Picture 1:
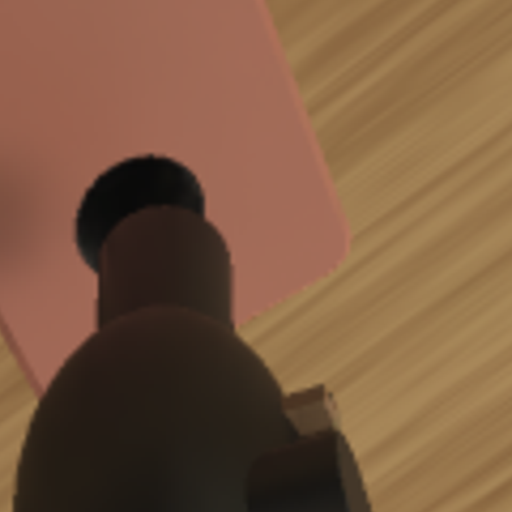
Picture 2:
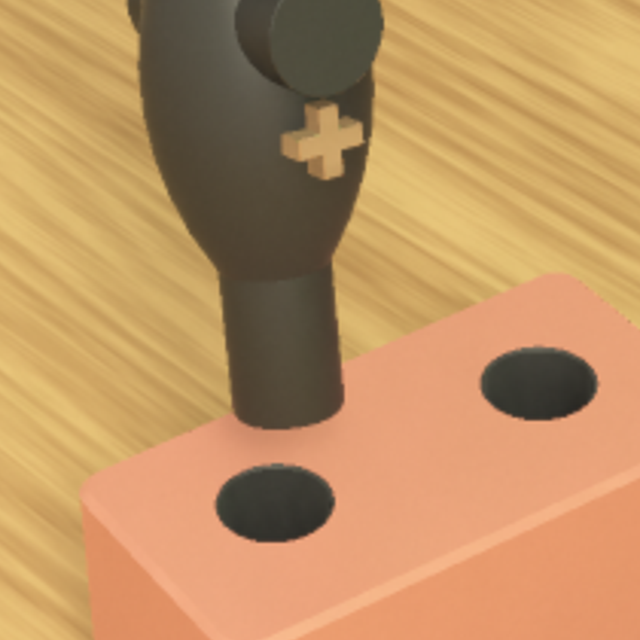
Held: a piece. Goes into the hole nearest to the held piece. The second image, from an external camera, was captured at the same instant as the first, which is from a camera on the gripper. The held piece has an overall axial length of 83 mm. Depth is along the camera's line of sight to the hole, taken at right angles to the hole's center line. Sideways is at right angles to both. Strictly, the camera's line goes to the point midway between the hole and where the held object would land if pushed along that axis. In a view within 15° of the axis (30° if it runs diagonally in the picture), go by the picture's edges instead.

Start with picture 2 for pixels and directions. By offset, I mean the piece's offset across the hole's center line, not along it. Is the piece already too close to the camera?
No
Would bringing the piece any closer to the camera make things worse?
No
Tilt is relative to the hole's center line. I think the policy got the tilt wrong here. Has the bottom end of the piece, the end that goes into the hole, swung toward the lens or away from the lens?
toward
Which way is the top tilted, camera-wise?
Away from the camera.
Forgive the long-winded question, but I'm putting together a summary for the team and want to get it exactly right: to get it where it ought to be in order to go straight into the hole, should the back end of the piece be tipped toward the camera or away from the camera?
Toward
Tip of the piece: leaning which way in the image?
Right
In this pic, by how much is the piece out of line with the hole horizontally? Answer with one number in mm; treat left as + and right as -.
-1.5 mm
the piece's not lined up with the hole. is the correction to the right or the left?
to the left
